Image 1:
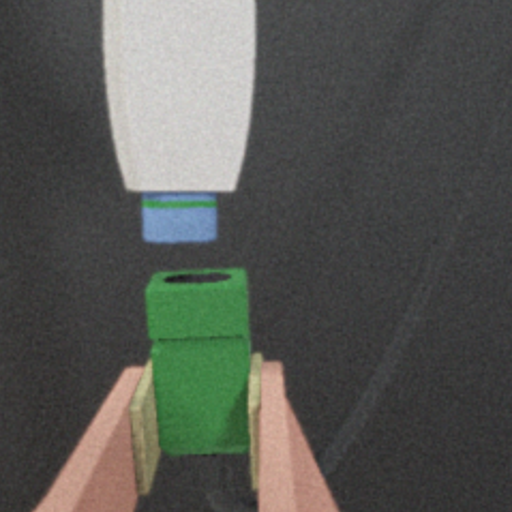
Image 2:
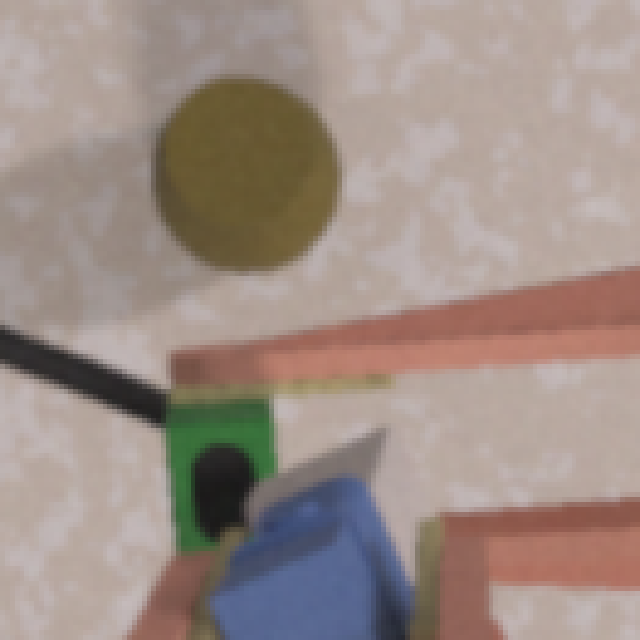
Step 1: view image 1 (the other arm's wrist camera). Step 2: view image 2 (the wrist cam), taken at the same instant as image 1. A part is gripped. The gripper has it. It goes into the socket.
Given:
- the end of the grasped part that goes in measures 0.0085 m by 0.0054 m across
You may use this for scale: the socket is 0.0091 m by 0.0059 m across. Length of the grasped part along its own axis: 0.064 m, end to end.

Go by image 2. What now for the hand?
Swing the part's tail end 7° to the right and 2° toward the bottom of the picture, pivoting on its leading end. Twist it 20° clockwise, as seen from its tail end. Shift the part 12.7 mm to the left. Then push it straight in.
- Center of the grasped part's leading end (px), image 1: (180, 239)
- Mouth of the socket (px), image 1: (197, 278)
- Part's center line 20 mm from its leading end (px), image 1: (177, 57)
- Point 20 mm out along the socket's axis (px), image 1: (186, 121)
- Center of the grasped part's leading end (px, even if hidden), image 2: (374, 505)
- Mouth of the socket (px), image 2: (224, 493)
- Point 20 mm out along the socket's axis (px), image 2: (224, 539)
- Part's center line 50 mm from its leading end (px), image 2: (336, 624)
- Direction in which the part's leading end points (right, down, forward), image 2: [0.03, -0.19, 0.98]
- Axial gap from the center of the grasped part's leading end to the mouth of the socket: 7.6 mm
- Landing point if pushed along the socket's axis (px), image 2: (368, 489)
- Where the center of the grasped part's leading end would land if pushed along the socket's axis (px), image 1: (185, 303)
